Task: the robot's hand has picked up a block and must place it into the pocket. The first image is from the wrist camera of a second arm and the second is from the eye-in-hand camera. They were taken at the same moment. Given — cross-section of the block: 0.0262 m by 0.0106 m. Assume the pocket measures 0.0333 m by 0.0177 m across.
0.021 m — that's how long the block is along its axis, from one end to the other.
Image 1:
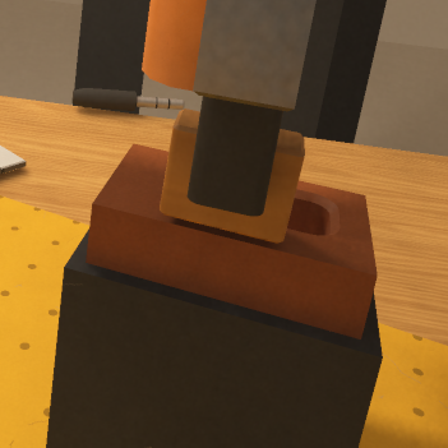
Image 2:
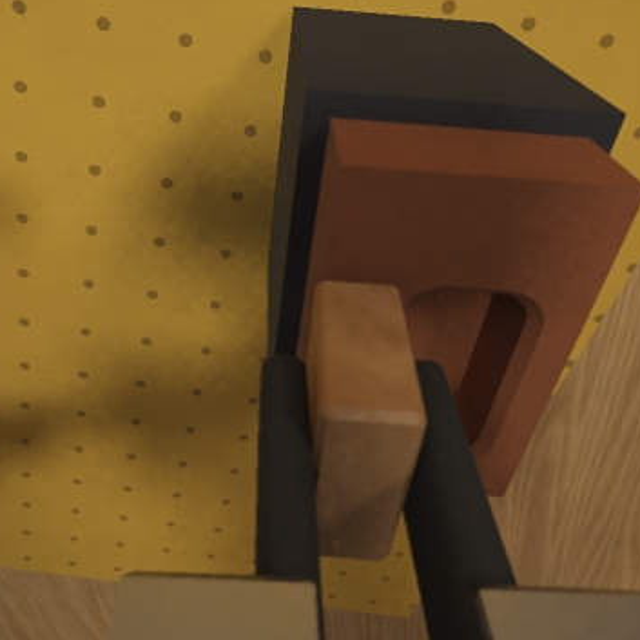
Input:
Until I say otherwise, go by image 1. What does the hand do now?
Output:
Swing the block's tail end 2.7° away from the camera, pivoting on its leading end. Roll it 2.3° clockwise, as seen from its tail end. Move the block 7.1 mm right and 16.0 mm away from the camera. Then guide it straight in.
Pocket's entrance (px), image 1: (258, 199)
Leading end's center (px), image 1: (221, 217)
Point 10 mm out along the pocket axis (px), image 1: (265, 161)
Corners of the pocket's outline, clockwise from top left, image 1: (194, 168), (331, 199), (332, 235), (181, 199)
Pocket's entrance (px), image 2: (446, 387)
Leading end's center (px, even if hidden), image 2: (346, 353)
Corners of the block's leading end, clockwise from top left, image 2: (321, 281), (392, 286), (367, 415), (307, 410)
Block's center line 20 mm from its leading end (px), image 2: (356, 485)
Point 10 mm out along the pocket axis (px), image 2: (465, 443)
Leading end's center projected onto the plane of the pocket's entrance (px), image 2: (345, 345)
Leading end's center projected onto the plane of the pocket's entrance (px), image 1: (220, 224)
